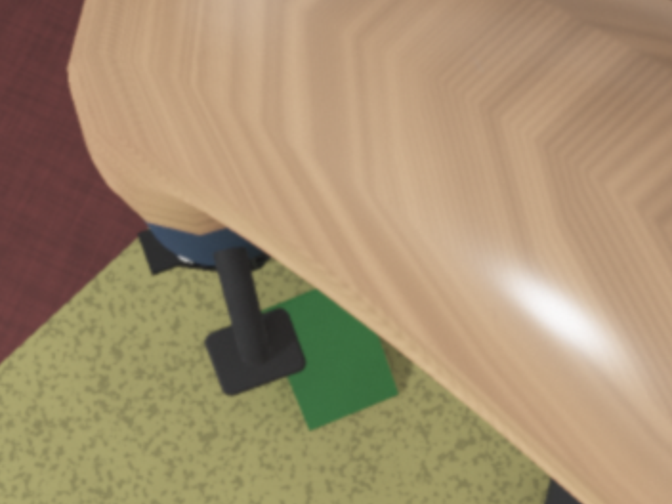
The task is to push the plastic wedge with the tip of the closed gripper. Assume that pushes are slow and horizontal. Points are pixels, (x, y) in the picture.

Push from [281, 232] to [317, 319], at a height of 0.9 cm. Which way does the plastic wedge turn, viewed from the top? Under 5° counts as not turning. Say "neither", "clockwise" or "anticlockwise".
neither
